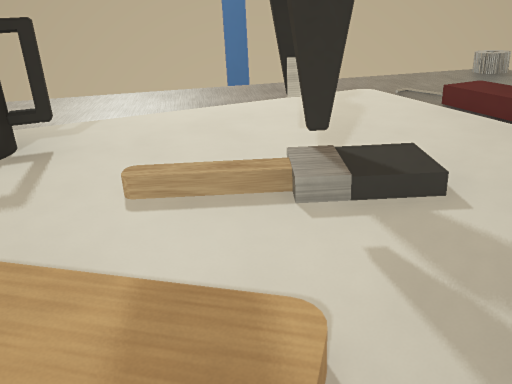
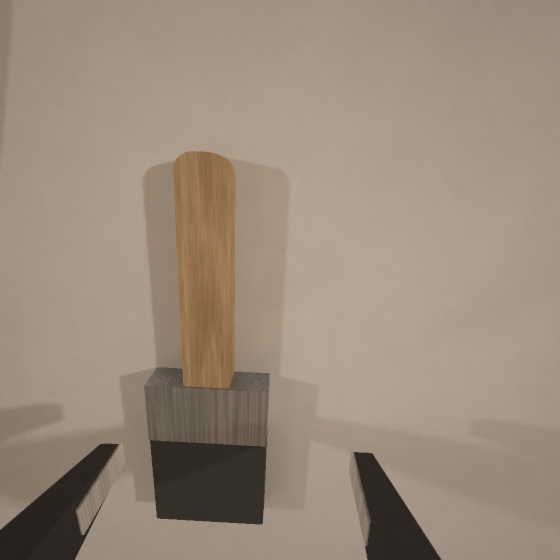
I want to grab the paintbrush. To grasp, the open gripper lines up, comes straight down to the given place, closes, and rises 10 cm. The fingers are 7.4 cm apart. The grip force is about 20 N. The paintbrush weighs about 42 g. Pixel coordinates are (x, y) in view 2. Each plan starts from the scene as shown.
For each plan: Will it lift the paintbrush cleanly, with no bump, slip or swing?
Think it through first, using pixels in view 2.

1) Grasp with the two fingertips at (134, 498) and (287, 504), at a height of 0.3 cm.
Way in: clear.
The fingers overlap it by 0.9 cm from their tips.
Width at the pads: 4.8 cm
Once gripped, the pads press on it head-on.
Weight: about 42 g
Center of mass: (210, 393), 6.3 cm horizontally from the middle of where it's gripped
The pads can hold that.
Answer: Yes

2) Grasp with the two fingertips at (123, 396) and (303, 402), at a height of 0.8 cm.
Way in: clear.
The fingers overlap it by 0.5 cm from their tips.
Width at the pads: 4.7 cm
Once gripped, the pads press on it head-on.
Weight: about 42 g
Center of mass: (210, 393), 0.1 cm horizontally from the middle of where it's gripped
The pads can hold that.
Answer: Yes

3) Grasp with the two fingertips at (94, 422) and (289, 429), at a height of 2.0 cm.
Way in: clear.
Between the pads: nothing. They close 0.7 cm short of it.
Answer: No

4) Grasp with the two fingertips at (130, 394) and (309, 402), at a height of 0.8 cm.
Way in: clear.
The fingers overlap it by 0.5 cm from their tips.
Width at the pads: 4.8 cm
Once gripped, the pads press on it head-on.
Weight: about 42 g
Center of mass: (210, 393), 0.1 cm horizontally from the middle of where it's gripped
The pads can hold that.
Answer: Yes

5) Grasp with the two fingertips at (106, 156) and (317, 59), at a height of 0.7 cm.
Way in: clear.
Between the pads: nothing. They close 0.5 cm to the side of it.
Answer: No

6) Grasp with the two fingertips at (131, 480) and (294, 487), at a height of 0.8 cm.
Way in: clear.
The fingers overlap it by 0.4 cm from their tips.
Width at the pads: 4.7 cm
Once gripped, the pads press on it head-on.
Weight: about 42 g
Center of mass: (210, 393), 4.7 cm horizontally from the middle of where it's gripped
The pads can hold that.
Answer: Yes

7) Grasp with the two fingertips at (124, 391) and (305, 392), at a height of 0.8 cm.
Way in: clear.
The fingers overlap it by 0.5 cm from their tips.
Width at the pads: 4.8 cm
Once gripped, the pads press on it head-on.
Weight: about 42 g
Center of mass: (210, 393), 0.3 cm horizontally from the middle of where it's gripped
The pads can hold that.
Answer: Yes

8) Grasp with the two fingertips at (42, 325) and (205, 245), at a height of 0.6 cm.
Way in: a finger hits the paintbrush at (208, 258).
Answer: No
